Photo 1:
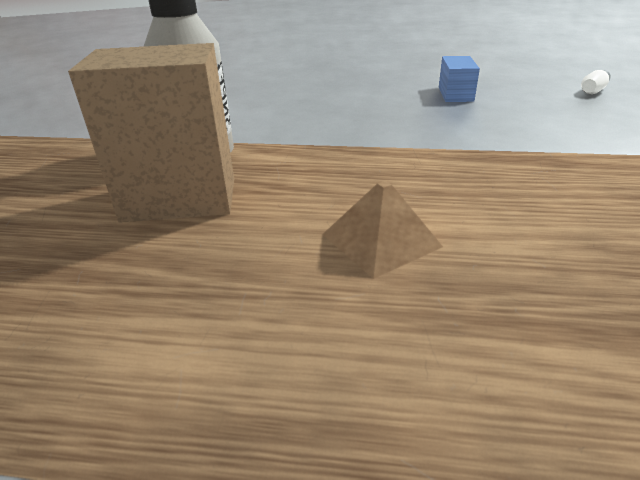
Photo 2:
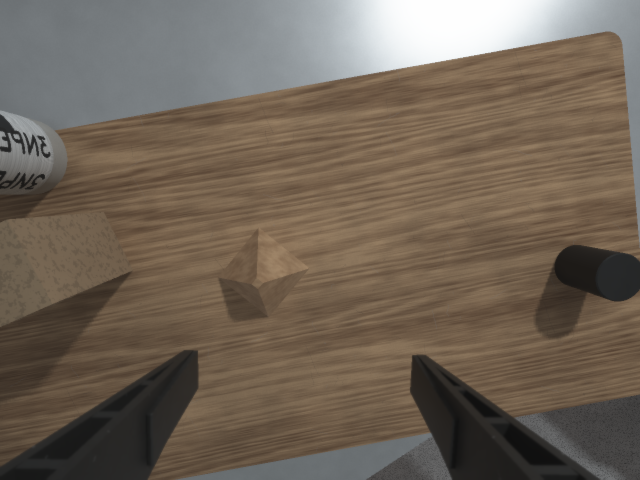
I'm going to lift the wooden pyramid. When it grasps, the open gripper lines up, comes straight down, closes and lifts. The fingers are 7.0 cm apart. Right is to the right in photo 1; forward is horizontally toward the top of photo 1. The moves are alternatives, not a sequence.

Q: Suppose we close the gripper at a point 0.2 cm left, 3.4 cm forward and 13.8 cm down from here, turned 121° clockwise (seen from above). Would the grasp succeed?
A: No.

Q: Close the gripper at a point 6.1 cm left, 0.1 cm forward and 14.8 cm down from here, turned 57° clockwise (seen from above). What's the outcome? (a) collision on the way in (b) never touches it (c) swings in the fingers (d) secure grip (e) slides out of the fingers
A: b

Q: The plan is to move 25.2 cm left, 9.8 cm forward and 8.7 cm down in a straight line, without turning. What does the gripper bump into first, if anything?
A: The box

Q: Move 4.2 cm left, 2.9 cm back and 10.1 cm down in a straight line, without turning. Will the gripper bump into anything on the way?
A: No
